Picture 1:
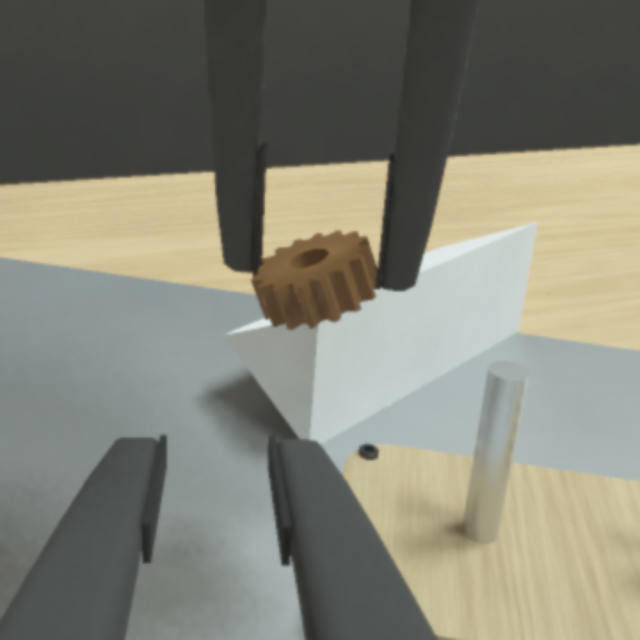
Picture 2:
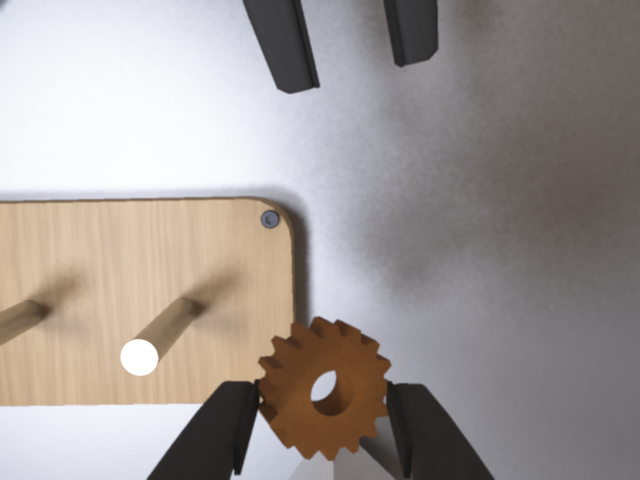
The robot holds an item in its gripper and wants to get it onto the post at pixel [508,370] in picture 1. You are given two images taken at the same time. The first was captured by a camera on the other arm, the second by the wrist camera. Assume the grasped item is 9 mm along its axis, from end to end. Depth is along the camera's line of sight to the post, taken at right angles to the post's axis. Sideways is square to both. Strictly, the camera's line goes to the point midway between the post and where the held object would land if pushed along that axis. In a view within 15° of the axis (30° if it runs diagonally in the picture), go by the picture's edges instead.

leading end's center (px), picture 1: (322, 297)
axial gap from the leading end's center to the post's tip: 10.5 mm
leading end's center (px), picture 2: (316, 379)
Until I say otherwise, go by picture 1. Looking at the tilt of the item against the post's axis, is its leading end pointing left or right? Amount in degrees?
20° right
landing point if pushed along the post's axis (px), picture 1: (318, 343)
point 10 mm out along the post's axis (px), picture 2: (123, 374)
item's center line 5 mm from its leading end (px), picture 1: (314, 275)
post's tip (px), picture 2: (139, 357)
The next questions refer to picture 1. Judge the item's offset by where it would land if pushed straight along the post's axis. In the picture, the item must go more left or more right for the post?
More right
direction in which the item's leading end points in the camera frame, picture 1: [0.34, 0.88, 0.33]
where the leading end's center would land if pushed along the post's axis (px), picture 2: (316, 361)
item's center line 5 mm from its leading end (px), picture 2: (325, 387)
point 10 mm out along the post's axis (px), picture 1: (516, 324)
